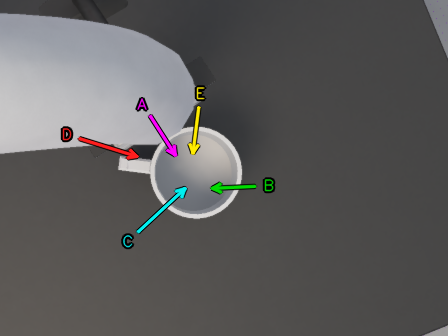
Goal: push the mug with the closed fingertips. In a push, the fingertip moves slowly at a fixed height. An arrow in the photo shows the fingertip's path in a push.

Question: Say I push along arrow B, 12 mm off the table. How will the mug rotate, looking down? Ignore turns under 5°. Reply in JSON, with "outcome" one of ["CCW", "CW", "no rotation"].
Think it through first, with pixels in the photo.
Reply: The push goes from (254, 186) to (212, 188).
In the photo, it goes mostly left.
The center of mass is at (187, 171).
The push's line passes below the center of mass.
Pushing left, below the center of mass, turns it clockwise.
Answer: {"outcome": "CW"}
